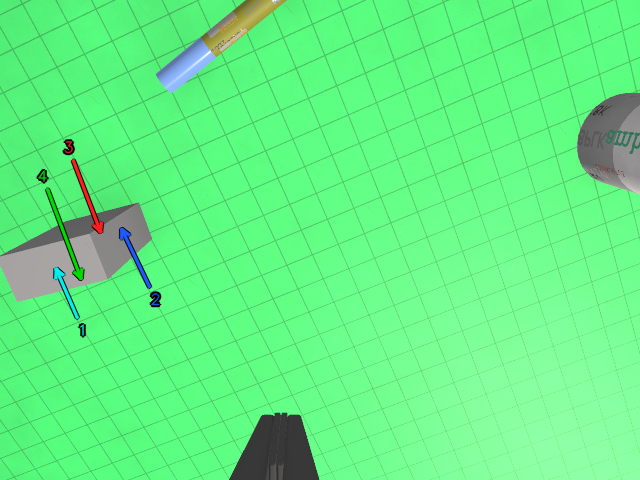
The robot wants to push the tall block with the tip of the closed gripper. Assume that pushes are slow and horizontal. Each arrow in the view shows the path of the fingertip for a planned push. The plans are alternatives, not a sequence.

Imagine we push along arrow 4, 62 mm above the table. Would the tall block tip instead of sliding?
Yes.

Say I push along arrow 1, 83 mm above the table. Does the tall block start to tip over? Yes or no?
Yes
